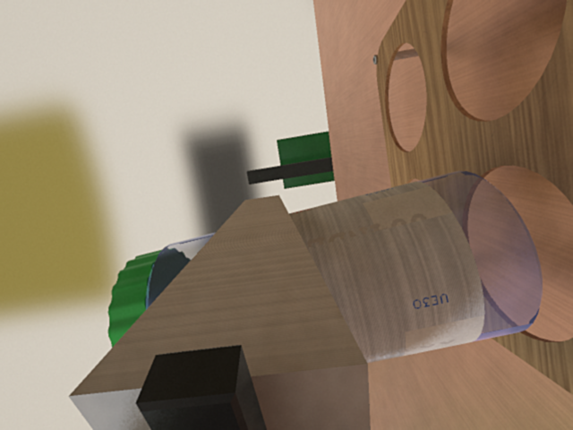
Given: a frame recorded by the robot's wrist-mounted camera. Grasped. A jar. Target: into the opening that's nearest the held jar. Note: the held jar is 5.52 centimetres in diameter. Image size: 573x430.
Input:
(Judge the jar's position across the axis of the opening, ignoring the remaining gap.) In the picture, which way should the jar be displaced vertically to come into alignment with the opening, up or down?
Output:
Down
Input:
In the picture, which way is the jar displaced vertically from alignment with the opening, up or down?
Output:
Up
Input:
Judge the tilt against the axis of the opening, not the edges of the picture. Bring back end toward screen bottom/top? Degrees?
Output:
Toward screen top, 5°
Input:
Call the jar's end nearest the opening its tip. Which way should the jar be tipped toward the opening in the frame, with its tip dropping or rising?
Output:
dropping
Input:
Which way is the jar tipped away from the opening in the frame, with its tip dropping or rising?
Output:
rising
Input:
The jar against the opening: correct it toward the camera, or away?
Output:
toward the camera
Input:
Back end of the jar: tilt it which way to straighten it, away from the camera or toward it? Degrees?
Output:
Toward the camera, 3°
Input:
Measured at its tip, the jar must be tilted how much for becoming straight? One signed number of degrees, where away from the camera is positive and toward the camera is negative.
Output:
+3°
